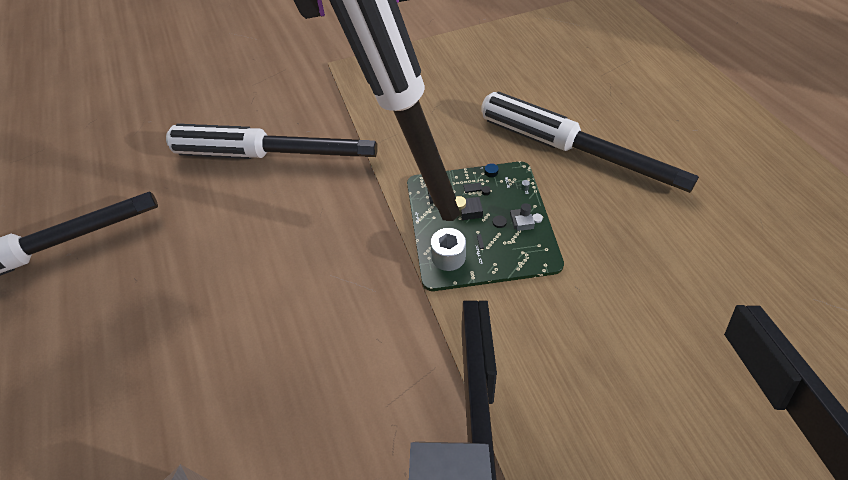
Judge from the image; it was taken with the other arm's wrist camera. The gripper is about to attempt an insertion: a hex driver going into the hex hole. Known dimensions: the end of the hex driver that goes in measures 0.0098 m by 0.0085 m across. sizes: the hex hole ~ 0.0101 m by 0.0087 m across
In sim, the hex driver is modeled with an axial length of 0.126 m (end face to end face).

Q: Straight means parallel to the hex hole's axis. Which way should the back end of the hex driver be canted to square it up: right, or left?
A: It should be canted right.

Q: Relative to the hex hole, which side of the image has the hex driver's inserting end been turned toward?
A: Right

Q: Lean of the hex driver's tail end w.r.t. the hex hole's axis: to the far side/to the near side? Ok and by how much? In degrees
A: near side, 1.6°

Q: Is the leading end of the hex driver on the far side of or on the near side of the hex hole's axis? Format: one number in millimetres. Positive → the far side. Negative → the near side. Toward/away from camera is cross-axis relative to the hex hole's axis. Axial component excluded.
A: -0.8

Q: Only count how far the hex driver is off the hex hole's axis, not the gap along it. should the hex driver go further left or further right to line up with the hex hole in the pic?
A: further left

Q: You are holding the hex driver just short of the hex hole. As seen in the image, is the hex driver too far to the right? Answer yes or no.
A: Yes

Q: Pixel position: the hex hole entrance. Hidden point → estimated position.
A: [448, 241]

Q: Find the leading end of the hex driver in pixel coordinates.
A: [450, 213]

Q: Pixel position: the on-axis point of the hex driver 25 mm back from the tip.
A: [435, 177]

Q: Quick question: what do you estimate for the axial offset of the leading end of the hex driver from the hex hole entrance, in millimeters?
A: 21.3 mm

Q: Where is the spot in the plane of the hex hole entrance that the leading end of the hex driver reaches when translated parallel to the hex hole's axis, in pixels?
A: [451, 242]

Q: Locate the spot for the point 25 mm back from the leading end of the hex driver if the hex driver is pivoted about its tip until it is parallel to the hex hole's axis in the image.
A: [449, 174]
